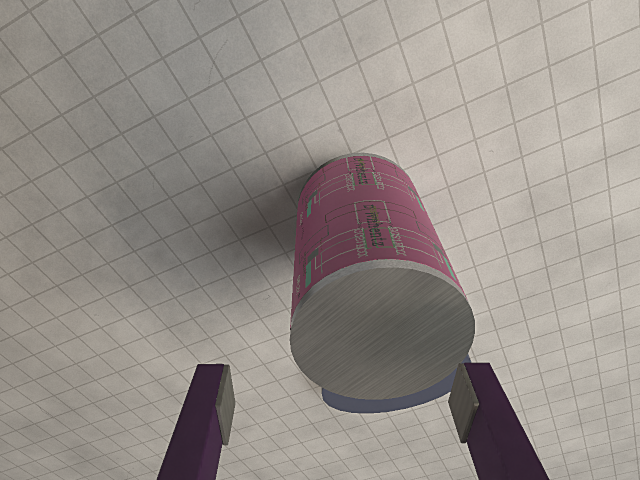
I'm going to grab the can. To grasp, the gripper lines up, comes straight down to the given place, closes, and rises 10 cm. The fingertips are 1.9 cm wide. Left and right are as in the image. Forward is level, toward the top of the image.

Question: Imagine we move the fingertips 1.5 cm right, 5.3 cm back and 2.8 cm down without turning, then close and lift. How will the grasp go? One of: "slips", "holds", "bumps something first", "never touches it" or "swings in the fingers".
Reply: never touches it

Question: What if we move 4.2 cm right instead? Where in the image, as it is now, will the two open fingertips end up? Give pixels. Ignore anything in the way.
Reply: (363, 382) and (581, 381)

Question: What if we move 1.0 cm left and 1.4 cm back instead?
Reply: (208, 411) and (417, 410)

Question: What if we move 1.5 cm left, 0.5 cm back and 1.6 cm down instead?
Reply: (199, 358) and (396, 357)

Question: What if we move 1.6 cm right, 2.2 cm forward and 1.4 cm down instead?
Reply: (283, 303) and (502, 302)

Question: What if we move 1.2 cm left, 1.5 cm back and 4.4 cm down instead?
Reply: (225, 322) and (390, 322)

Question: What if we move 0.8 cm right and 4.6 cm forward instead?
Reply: (244, 269) and (513, 269)

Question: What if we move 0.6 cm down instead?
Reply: (235, 367) and (447, 366)

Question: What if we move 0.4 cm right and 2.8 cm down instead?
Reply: (255, 321) and (442, 320)
